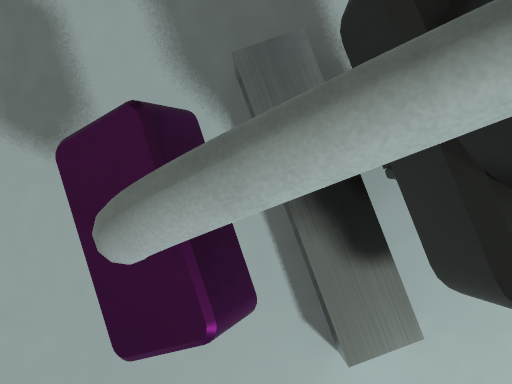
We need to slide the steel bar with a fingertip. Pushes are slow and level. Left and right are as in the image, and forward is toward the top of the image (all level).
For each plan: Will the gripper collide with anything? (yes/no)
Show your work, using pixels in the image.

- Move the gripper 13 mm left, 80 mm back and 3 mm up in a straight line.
Path of the gripper's tip: (396, 159) to (374, 333)
Height above the table: 8 mm to 10 mm
After 28 mm, a finger hits the steel bar at (374, 212).
Answer: yes
